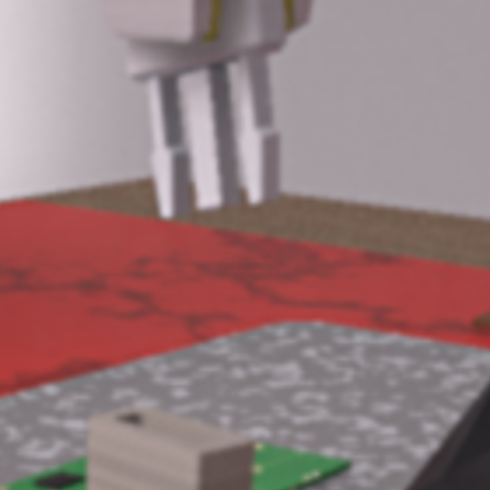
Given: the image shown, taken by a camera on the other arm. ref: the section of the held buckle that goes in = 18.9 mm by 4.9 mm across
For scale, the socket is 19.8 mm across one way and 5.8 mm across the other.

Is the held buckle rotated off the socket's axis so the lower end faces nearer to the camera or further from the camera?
nearer

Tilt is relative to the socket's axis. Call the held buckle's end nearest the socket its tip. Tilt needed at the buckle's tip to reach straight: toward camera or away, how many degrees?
Away, 9.7°

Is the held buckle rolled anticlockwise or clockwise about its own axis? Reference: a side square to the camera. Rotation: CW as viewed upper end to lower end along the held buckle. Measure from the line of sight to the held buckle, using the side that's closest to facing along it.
clockwise

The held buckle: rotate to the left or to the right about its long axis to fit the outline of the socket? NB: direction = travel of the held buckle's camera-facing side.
left

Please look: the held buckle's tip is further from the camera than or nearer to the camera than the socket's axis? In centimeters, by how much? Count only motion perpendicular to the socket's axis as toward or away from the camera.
further, 0.6 cm

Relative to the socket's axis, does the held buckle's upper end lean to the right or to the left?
left

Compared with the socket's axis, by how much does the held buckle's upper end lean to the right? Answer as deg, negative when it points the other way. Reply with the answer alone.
-8.5
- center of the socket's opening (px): (169, 428)
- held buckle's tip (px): (220, 208)
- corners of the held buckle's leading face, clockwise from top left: (161, 218), (260, 201), (281, 198), (182, 215)
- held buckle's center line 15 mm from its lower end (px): (209, 96)
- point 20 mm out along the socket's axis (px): (175, 288)
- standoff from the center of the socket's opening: 3.0 cm
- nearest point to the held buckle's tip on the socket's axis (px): (178, 215)
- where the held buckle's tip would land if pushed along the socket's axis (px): (209, 418)
